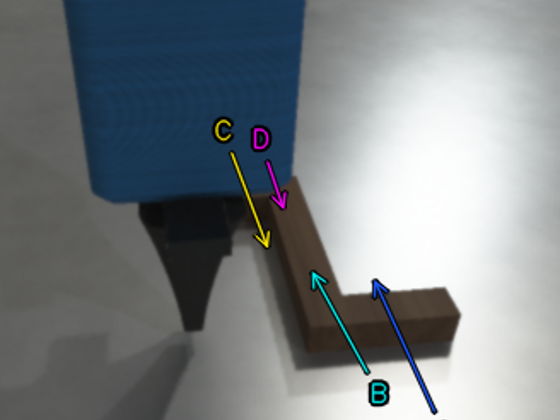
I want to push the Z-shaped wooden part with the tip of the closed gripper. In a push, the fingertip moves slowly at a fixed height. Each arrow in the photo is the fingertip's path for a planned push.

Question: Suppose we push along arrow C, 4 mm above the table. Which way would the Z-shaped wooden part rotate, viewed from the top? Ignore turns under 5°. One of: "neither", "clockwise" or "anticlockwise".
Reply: anticlockwise

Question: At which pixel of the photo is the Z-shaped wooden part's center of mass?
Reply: (300, 253)

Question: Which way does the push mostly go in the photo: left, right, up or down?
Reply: down

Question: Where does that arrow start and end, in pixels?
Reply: From (231, 152) to (267, 246)
